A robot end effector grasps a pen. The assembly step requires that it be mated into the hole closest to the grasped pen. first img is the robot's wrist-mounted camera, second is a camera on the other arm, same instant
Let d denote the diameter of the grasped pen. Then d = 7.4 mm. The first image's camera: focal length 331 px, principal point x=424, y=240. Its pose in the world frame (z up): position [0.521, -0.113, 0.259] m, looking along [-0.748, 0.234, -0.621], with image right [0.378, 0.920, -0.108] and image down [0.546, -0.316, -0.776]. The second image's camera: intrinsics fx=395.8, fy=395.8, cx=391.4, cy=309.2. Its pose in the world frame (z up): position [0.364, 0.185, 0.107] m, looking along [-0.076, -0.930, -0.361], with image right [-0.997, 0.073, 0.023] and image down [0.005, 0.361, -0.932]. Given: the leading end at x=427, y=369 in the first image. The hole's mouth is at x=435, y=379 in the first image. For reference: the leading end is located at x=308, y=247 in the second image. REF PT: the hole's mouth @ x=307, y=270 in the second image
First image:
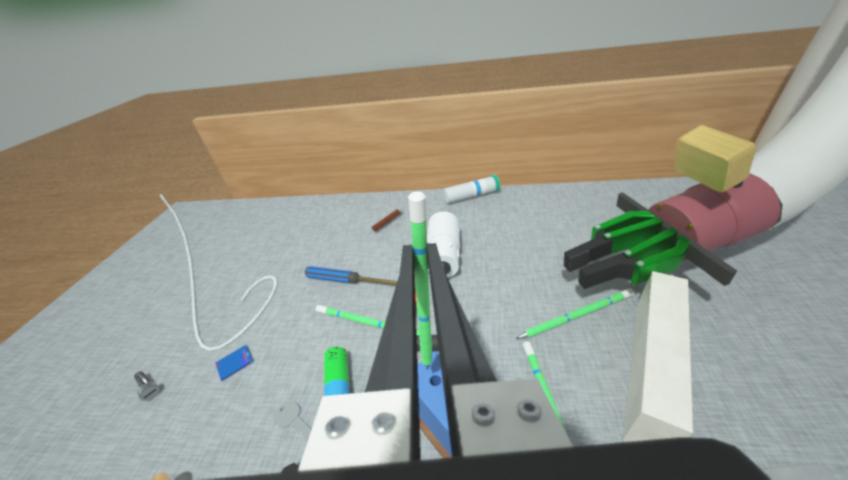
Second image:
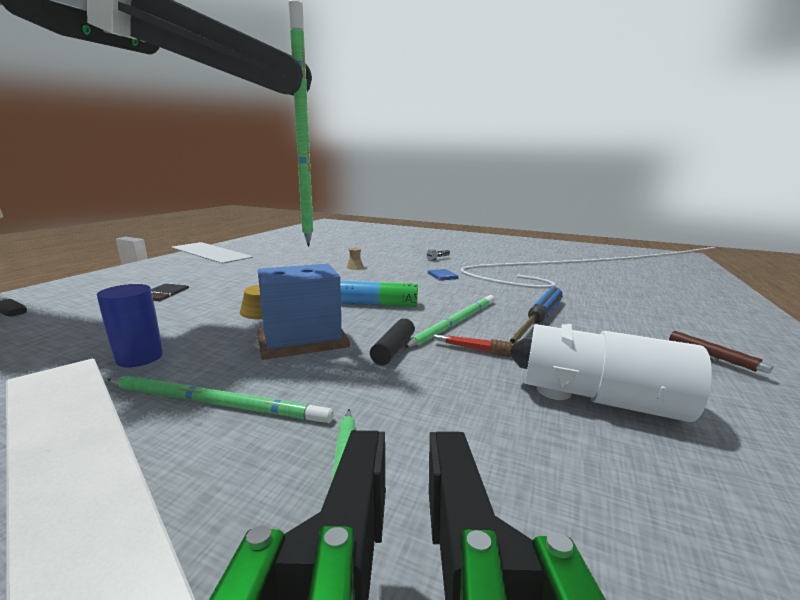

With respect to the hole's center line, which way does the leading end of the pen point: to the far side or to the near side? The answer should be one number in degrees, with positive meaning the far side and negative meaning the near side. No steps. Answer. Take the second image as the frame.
4
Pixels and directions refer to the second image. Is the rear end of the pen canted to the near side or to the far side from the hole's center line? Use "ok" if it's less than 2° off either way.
near side
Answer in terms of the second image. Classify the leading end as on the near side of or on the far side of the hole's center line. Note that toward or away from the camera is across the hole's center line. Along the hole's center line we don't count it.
far side
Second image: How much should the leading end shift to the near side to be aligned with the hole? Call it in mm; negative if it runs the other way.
4
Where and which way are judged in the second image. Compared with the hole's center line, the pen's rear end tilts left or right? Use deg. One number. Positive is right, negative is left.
0
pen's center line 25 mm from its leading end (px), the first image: x=426, y=347
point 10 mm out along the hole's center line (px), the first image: x=434, y=372
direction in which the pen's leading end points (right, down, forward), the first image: [0.04, 0.80, 0.59]
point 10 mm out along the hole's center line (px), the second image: x=306, y=256
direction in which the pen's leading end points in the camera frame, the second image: [-0.04, 0.90, 0.43]
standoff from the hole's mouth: 15 mm
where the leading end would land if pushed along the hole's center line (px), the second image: x=309, y=268
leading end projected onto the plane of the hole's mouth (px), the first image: x=429, y=380
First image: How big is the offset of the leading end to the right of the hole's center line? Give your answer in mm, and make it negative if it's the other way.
-4
